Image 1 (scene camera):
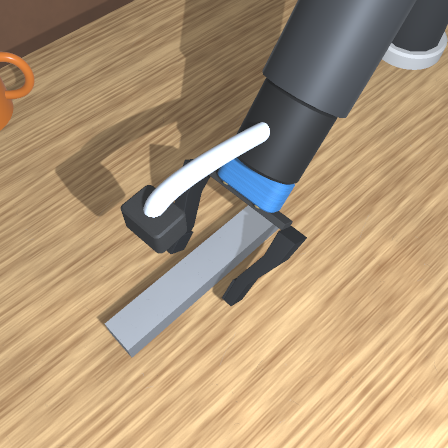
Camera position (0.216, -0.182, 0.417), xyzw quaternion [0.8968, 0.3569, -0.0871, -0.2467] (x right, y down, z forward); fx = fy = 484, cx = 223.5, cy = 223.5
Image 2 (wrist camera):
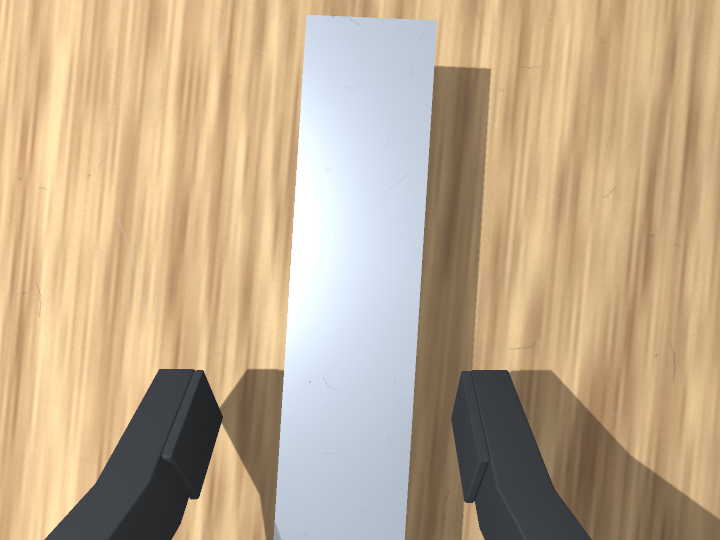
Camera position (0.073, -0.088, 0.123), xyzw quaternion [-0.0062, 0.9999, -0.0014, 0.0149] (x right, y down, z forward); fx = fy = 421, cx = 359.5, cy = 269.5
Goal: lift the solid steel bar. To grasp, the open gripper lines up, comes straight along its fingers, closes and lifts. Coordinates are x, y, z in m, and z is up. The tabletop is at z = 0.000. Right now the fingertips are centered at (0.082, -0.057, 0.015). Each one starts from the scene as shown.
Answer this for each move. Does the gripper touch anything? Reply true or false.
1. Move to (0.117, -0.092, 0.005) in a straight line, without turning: true
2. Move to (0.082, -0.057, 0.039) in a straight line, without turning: false
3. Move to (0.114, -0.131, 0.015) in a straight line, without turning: true
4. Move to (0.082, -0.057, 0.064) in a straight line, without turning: false
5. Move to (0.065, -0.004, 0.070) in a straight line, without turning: false
